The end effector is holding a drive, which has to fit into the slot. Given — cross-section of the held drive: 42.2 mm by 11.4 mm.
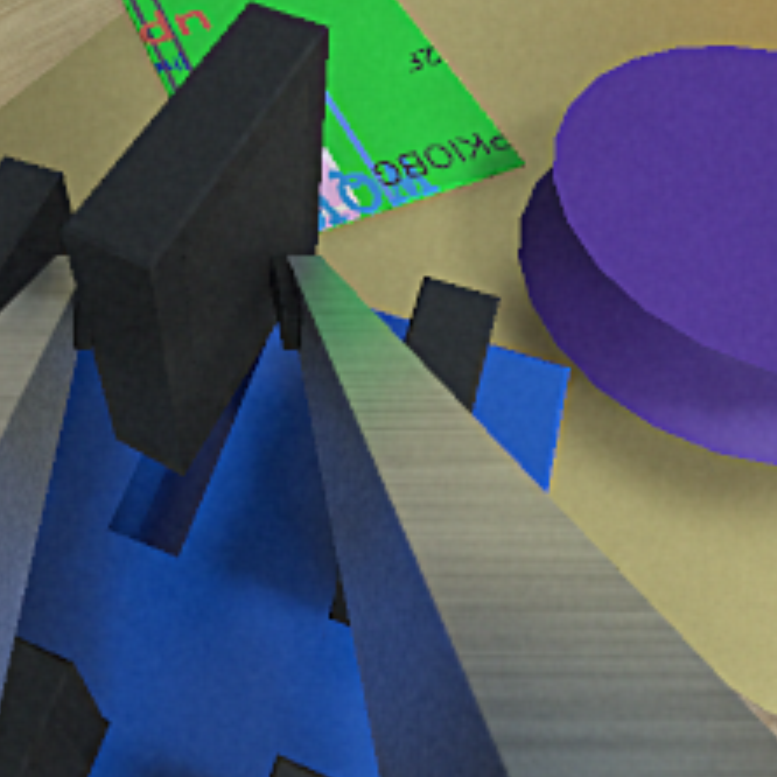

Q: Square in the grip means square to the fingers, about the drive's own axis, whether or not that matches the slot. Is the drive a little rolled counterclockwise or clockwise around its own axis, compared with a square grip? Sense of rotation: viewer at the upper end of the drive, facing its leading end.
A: clockwise

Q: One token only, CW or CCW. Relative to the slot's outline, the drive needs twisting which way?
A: CCW

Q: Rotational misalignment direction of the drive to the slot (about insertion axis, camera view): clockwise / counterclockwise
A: clockwise

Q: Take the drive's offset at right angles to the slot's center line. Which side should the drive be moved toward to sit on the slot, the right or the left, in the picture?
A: left

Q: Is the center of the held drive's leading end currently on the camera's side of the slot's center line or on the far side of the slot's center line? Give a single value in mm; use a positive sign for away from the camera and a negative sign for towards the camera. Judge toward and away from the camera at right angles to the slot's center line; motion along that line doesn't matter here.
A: 1.0
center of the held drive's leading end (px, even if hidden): (222, 345)
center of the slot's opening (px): (194, 424)
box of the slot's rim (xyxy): [107, 312, 270, 557]
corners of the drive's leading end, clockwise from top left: (256, 237), (312, 261), (182, 473), (121, 439)
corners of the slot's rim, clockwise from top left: (207, 312), (270, 332), (178, 557), (107, 529)
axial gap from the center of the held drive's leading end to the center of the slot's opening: 23.2 mm
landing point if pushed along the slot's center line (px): (228, 415)
